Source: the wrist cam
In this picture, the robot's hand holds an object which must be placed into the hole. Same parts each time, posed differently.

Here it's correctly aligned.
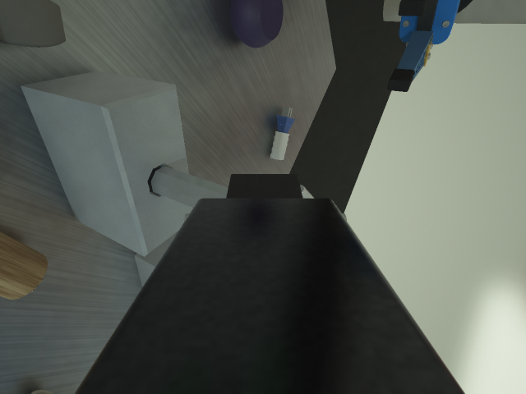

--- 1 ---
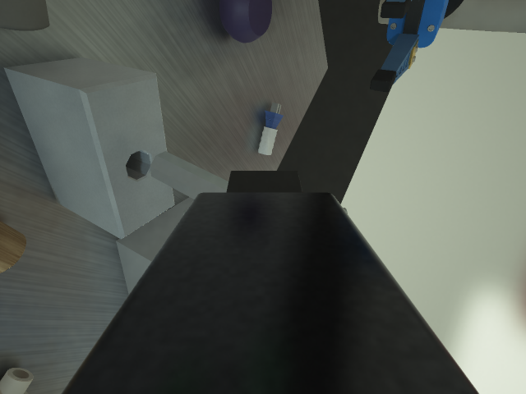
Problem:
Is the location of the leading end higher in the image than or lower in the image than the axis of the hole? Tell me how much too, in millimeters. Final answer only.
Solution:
Higher, 3.2 mm

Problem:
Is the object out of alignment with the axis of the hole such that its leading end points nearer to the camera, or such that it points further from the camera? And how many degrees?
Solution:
Nearer, 3°

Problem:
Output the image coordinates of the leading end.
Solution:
(161, 165)

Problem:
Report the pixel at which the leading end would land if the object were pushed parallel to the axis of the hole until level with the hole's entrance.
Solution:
(138, 156)

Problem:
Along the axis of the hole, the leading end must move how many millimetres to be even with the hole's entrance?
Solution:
12.5 mm

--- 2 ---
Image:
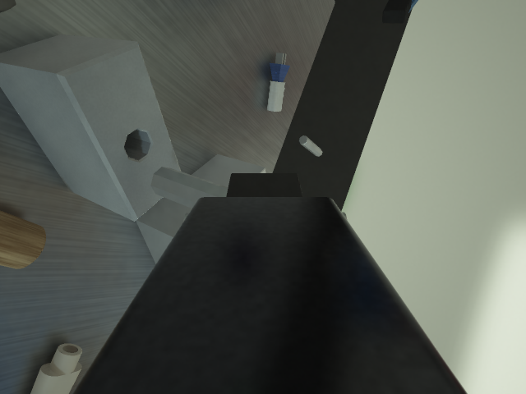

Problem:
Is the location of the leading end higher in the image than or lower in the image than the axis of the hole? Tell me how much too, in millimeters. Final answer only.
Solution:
Lower, 10.1 mm

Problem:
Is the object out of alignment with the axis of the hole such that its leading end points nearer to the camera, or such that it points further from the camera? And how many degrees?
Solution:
0°

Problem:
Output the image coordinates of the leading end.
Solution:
(161, 180)

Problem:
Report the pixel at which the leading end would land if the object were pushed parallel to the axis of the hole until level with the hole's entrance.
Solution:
(143, 173)

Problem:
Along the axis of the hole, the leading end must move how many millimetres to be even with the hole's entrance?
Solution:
10.6 mm

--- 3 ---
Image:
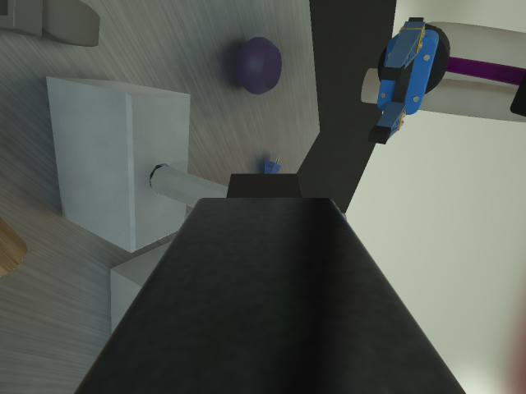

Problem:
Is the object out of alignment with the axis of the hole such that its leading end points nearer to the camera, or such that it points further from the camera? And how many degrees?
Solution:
0°

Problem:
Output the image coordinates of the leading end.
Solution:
(161, 179)

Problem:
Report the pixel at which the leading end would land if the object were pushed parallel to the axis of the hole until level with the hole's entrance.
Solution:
(153, 176)

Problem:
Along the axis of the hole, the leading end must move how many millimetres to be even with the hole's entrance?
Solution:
4.1 mm

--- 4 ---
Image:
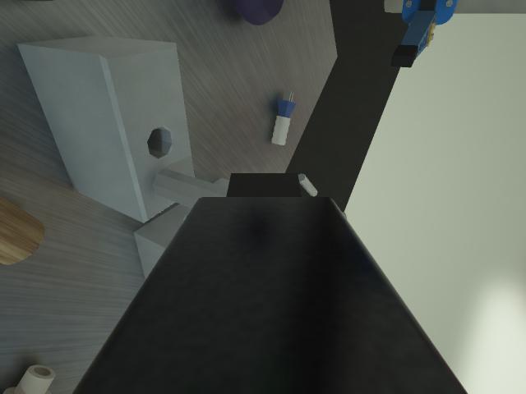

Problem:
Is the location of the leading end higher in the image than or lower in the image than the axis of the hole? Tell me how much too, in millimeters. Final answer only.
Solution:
Lower, 14.4 mm

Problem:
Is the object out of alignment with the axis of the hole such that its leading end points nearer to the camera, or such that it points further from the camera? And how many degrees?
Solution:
Further, 2°

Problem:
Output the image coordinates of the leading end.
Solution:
(163, 182)

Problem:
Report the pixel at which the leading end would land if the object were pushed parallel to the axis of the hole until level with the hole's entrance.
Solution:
(159, 181)

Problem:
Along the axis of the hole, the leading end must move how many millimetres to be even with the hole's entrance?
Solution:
2.1 mm

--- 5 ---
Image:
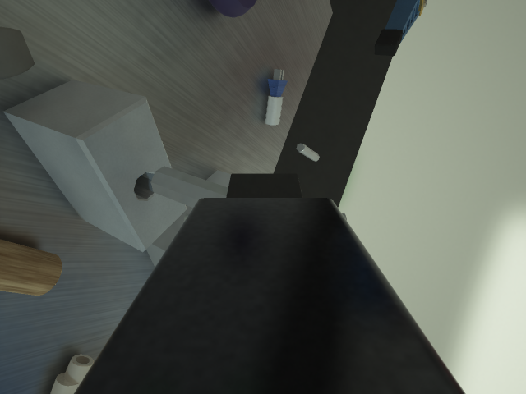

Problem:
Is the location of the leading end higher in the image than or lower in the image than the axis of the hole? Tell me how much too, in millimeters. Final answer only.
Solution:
Higher, 4.5 mm

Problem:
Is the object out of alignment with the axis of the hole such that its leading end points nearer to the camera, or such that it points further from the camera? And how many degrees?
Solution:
Further, 1°

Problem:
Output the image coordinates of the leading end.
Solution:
(161, 180)

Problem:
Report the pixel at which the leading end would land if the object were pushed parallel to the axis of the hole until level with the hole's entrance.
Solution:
(140, 172)

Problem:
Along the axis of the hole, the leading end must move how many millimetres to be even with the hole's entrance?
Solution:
12.0 mm

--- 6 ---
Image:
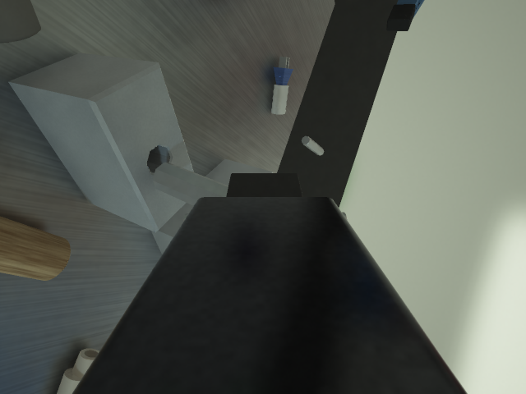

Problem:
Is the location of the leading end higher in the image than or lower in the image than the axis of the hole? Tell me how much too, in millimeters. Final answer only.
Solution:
Lower, 5.4 mm

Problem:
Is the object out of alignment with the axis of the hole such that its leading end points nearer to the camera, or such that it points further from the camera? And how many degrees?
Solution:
Further, 1°

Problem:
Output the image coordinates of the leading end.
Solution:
(163, 175)

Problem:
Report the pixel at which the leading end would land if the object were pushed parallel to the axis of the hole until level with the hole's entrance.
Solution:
(154, 172)

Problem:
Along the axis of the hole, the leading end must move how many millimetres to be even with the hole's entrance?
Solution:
5.4 mm

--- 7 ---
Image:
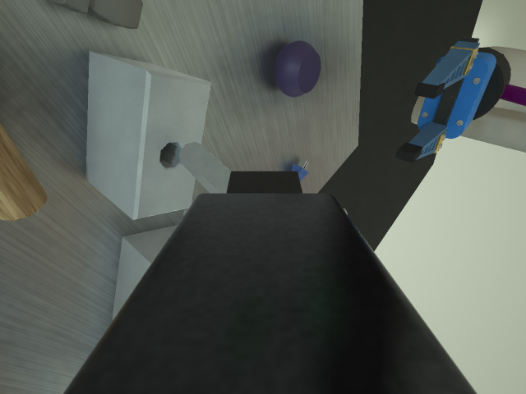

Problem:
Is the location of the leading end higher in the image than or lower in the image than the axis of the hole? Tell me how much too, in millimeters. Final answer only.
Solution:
Higher, 4.5 mm

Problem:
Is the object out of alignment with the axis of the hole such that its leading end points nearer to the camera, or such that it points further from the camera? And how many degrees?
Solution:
Further, 6°

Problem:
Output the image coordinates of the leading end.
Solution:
(191, 153)

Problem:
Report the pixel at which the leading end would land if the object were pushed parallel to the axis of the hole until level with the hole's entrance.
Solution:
(177, 146)

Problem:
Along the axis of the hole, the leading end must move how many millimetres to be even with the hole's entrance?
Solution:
9.7 mm
